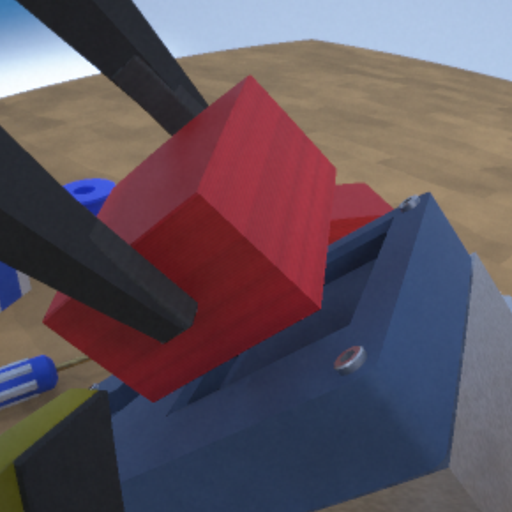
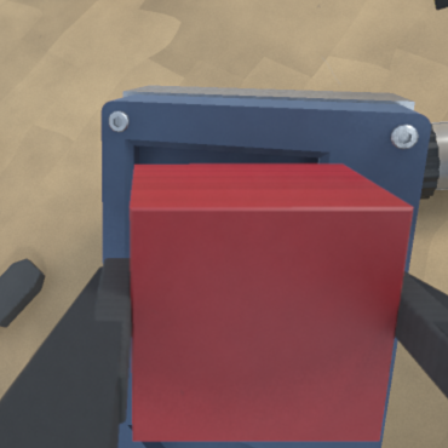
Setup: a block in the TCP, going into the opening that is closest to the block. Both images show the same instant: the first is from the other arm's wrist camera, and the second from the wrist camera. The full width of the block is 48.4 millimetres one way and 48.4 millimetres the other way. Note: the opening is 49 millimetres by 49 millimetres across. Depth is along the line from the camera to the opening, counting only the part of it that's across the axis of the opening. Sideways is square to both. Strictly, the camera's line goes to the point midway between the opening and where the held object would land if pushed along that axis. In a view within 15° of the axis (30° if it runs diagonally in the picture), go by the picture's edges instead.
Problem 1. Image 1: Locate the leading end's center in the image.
(246, 281)

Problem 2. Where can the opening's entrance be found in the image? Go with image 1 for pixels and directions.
(284, 310)

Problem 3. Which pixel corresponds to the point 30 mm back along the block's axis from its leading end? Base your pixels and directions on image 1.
(150, 194)

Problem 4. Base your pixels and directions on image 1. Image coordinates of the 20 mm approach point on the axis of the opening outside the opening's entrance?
(233, 244)

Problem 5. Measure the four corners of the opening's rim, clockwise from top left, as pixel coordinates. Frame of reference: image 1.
(245, 301), (386, 223), (343, 323), (174, 408)

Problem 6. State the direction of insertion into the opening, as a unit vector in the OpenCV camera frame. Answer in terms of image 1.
[0.54, 0.73, 0.41]

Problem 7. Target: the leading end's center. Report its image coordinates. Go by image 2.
(233, 259)

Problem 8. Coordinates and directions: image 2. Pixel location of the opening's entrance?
(216, 240)

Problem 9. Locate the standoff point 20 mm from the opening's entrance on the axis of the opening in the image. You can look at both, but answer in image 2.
(205, 271)

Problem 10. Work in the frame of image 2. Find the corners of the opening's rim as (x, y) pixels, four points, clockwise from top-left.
(131, 146), (320, 159), (302, 335), (130, 307)

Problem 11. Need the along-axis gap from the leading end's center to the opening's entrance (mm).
12 mm

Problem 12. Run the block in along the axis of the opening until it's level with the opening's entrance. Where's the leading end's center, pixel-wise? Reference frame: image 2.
(238, 241)

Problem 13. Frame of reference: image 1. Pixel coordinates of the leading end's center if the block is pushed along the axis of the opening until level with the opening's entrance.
(278, 322)

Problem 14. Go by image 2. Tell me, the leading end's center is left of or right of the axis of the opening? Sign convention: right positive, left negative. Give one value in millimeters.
5

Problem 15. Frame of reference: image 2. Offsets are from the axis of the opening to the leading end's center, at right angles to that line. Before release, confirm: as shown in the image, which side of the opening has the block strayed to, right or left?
Right

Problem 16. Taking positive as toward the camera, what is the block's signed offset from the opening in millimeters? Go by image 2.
+2 mm

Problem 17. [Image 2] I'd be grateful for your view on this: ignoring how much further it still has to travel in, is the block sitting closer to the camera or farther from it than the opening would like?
closer

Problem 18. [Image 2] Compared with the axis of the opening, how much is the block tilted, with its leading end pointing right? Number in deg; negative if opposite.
-15.5

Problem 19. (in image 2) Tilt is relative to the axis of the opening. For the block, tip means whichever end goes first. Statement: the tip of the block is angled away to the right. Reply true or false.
false

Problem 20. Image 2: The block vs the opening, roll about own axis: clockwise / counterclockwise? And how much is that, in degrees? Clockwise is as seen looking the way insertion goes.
Counterclockwise, 0.8 degrees

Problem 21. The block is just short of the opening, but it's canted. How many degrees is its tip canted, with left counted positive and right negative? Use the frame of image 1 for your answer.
-9.2°
